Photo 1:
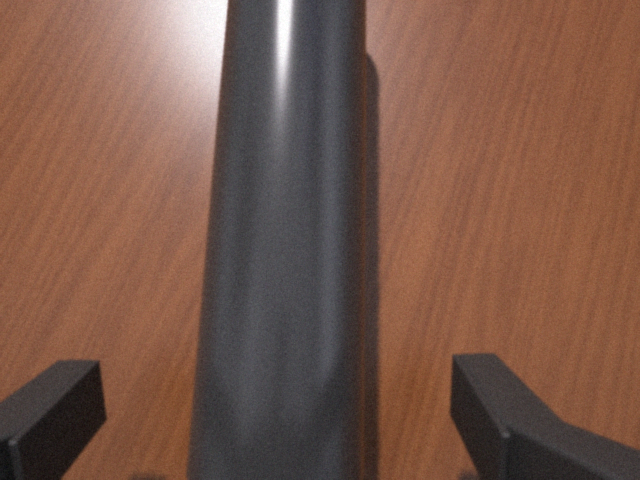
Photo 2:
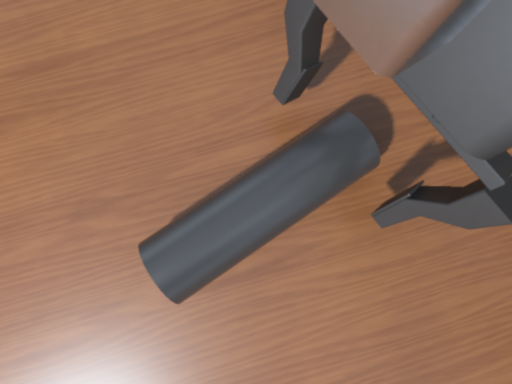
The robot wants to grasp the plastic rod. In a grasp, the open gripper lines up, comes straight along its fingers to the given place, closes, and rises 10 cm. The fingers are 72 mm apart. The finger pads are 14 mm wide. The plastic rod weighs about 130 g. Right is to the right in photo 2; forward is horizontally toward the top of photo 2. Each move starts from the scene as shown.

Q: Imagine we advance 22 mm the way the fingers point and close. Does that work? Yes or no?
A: Yes

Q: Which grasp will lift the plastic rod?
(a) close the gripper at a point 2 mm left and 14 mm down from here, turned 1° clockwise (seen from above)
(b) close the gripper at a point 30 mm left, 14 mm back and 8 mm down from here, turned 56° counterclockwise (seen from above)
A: (a)

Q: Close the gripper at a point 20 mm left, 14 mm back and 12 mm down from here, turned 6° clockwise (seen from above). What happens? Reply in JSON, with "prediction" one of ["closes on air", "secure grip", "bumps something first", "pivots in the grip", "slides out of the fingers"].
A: {"prediction": "secure grip"}

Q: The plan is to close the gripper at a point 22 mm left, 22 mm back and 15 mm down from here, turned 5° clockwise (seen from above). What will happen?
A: It's held firmly, and lifts cleanly.

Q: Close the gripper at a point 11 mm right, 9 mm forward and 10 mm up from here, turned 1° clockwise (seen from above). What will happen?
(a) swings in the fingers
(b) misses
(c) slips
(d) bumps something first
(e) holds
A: c

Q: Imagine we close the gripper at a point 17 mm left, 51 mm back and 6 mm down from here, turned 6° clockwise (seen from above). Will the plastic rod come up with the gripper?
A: No.

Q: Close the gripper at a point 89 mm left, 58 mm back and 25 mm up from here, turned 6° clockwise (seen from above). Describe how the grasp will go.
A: The fingers miss it, and close on air.

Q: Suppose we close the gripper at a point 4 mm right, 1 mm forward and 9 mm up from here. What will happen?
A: It slips out of the fingers as they lift.

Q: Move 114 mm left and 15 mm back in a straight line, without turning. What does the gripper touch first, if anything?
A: The plastic rod

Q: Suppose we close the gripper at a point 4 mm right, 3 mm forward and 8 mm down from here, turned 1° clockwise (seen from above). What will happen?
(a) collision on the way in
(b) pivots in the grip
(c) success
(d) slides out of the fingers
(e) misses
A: c

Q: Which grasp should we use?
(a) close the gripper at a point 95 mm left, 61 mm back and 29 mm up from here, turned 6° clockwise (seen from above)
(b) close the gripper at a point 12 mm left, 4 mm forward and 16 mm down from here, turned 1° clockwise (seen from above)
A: (b)
